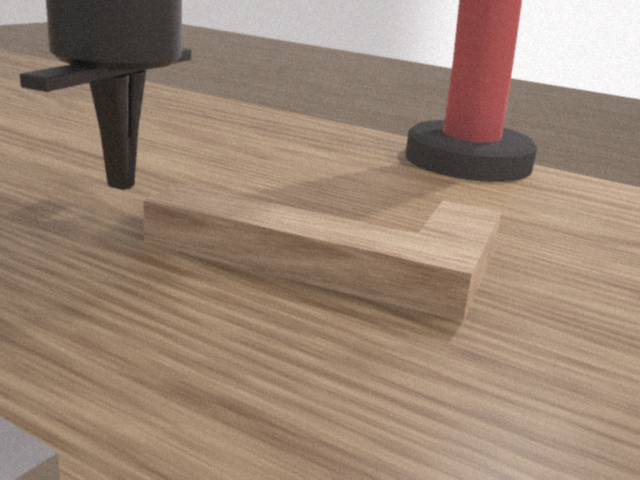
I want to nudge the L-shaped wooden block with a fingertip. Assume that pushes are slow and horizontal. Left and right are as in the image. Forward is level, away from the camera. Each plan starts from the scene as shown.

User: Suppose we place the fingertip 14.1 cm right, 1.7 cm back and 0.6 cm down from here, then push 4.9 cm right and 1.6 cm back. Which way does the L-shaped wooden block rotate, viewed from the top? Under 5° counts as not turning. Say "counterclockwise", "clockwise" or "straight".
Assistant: clockwise

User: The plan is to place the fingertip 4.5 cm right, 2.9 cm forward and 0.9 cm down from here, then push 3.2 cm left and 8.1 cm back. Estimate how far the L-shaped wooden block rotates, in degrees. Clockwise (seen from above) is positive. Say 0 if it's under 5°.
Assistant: -25

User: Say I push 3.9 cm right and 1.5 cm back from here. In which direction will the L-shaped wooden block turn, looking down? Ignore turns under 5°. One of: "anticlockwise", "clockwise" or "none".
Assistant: none

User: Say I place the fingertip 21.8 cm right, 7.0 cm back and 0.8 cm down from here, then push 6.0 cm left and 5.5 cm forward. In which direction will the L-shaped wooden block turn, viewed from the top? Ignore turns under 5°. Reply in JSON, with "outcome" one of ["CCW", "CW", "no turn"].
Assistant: {"outcome": "CCW"}

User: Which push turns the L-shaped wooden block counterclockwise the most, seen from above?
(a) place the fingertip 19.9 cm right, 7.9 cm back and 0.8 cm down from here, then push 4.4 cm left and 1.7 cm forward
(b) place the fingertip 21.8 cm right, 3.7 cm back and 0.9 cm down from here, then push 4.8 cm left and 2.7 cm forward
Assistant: (b)

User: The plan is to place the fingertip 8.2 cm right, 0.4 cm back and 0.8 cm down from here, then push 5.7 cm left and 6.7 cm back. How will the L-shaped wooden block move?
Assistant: It slides, and turns counterclockwise by about 35° (seen from above).

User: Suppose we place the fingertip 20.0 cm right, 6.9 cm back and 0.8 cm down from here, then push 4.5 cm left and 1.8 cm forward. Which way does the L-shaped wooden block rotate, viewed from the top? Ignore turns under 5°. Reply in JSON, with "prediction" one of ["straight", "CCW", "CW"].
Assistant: {"prediction": "straight"}

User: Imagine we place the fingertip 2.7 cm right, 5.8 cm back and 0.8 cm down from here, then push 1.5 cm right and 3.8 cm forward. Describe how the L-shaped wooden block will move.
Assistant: It slides, and turns clockwise by about 15° (seen from above).
